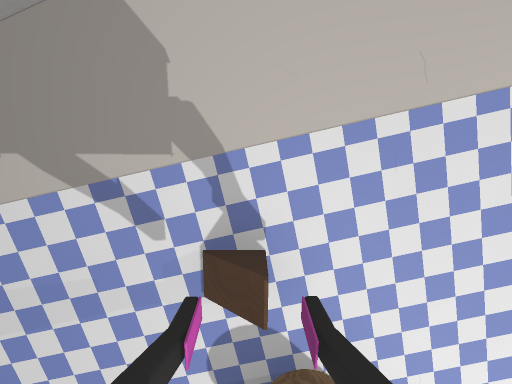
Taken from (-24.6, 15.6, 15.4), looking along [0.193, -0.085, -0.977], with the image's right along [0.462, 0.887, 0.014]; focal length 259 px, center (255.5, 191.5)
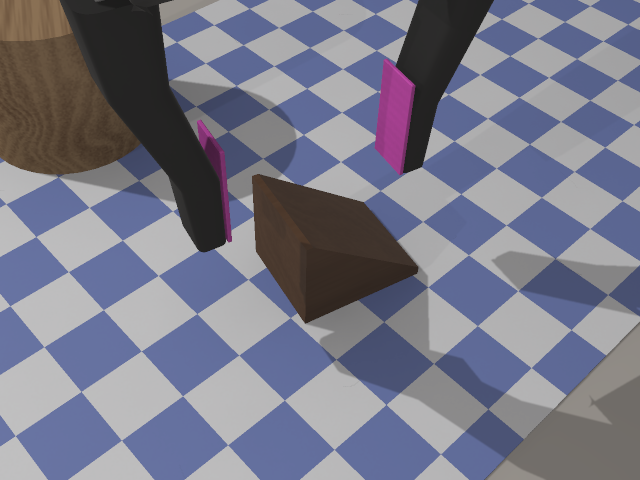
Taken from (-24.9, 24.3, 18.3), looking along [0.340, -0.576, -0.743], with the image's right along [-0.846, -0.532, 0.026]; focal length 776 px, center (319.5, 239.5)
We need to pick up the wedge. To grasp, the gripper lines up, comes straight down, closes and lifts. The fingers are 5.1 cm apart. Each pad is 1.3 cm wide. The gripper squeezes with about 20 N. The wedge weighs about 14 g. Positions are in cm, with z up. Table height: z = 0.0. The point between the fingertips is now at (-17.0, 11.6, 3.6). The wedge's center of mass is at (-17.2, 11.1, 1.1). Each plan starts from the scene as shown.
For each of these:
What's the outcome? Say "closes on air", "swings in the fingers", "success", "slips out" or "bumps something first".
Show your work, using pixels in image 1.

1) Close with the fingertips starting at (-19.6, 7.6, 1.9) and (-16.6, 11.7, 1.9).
Open fingertips: (167, 282) and (256, 293)
Their height above the table: 1.9 cm
Way in: a finger hits the wedge at (264, 298).
Answer: bumps something first

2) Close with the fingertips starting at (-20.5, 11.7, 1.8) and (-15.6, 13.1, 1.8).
Open fingertips: (224, 236) and (284, 296)
Their height above the table: 1.8 cm
Way in: clear.
The fingers overlap it by 1.4 cm from their tips.
They meet a corner or a slope.
That's too steep for friction to hold.
Answer: slips out
